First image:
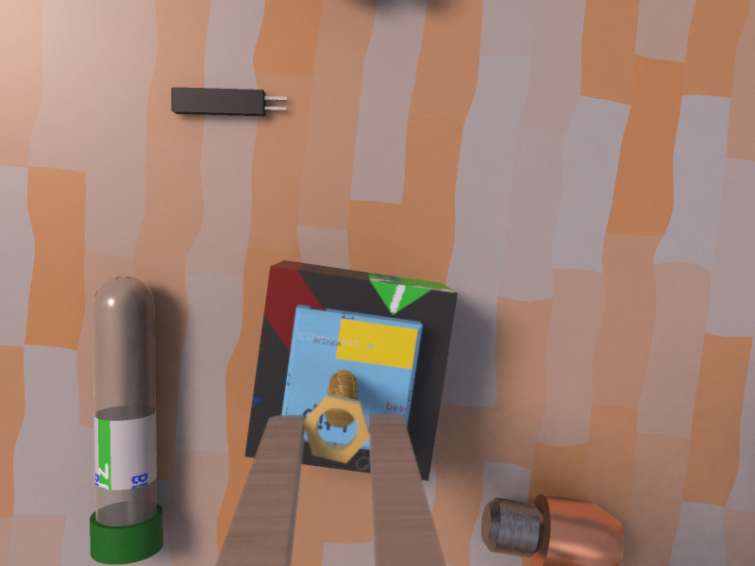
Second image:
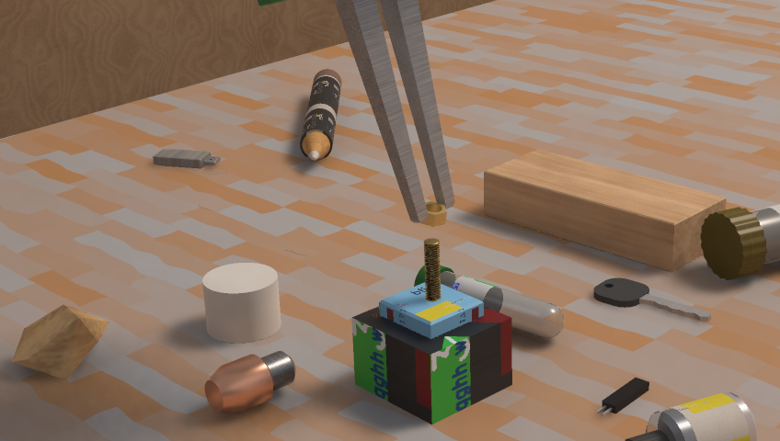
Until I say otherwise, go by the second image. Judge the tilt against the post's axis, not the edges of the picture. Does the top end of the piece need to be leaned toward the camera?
No
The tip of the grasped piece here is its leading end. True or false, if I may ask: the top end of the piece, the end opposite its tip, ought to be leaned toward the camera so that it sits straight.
False
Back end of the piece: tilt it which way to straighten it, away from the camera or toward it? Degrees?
Away from the camera, 5°
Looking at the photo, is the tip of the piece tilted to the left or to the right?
To the left.
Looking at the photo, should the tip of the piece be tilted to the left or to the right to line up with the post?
To the right.
